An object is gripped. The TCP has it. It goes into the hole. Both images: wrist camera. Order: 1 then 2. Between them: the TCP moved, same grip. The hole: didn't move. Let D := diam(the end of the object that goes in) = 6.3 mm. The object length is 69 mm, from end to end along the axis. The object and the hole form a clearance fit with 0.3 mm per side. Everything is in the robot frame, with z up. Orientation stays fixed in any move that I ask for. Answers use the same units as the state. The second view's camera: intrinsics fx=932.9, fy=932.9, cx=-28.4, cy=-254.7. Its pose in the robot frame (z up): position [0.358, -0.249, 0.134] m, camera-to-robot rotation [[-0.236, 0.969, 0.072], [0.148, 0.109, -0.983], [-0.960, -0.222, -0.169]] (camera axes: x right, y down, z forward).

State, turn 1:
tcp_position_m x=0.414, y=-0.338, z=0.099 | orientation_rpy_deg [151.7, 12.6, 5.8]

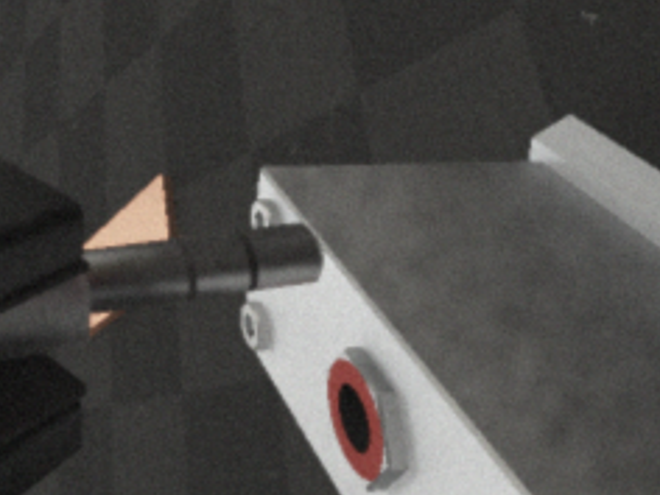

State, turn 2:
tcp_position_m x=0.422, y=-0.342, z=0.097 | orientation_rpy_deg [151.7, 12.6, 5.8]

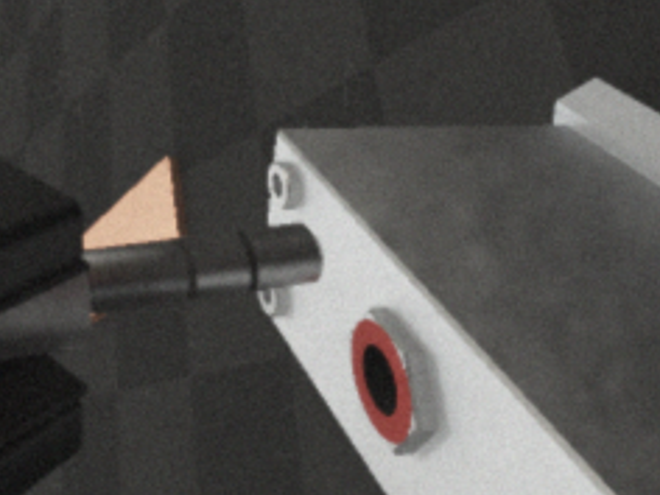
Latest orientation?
[151.7, 12.6, 5.8]
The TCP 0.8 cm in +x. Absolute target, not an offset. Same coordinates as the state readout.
x=0.430, y=-0.342, z=0.097
